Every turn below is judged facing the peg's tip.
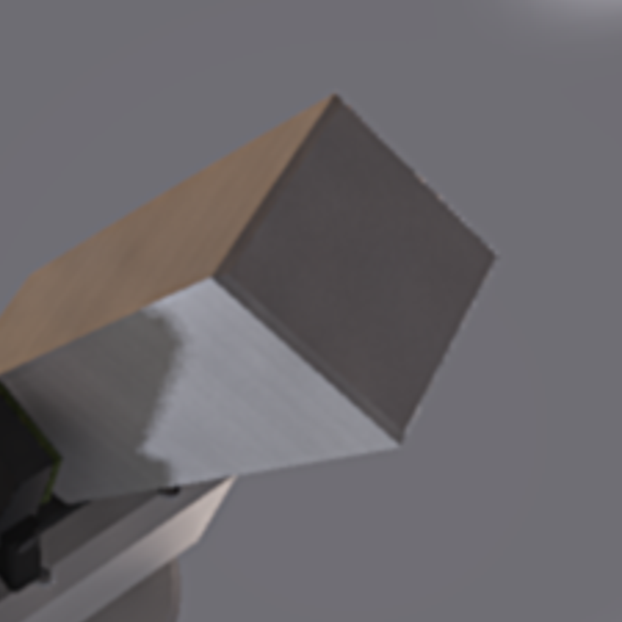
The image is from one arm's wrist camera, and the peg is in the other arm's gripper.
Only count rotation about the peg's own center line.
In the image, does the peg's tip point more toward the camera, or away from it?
toward

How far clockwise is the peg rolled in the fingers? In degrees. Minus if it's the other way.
-24
